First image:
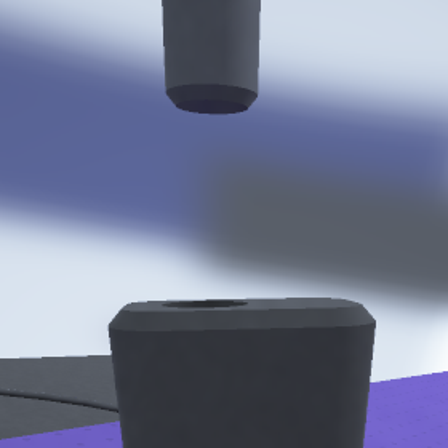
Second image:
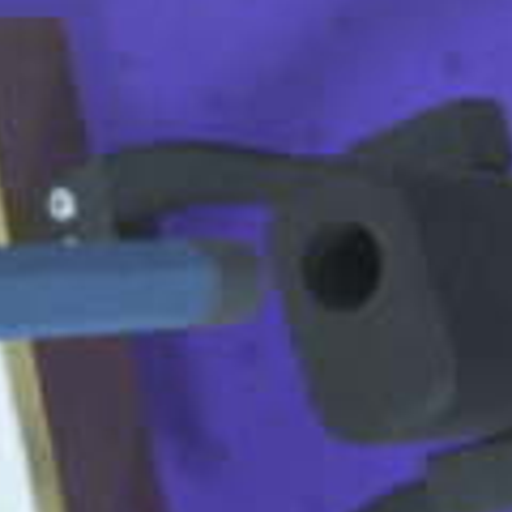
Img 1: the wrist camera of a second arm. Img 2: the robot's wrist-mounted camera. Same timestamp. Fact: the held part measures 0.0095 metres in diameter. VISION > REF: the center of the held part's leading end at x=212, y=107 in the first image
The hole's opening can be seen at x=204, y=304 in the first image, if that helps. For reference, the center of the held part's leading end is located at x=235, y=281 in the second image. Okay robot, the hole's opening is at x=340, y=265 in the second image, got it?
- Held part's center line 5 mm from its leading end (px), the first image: x=211, y=42
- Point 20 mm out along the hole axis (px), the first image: x=196, y=95
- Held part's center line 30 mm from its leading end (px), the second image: x=45, y=290
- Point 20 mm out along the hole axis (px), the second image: x=233, y=263
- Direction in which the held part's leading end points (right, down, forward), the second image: [0.77, -0.04, 0.64]
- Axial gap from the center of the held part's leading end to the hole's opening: 18.8 mm
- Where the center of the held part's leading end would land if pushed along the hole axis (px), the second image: x=335, y=282
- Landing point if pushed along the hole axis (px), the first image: x=218, y=304

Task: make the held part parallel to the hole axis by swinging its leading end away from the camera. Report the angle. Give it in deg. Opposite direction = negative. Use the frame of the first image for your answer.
-2

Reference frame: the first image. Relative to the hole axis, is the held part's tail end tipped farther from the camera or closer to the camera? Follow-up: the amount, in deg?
Closer, 2°

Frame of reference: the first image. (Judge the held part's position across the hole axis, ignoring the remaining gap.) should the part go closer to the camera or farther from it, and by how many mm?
farther from the camera, 1.2 mm

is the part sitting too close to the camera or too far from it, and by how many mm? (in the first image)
too close to the camera, 1.2 mm

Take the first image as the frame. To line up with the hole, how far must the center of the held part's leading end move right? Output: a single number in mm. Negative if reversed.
-1.6

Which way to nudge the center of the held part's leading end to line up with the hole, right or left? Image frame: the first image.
Left

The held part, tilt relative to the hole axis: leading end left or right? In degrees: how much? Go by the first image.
Left, 2°
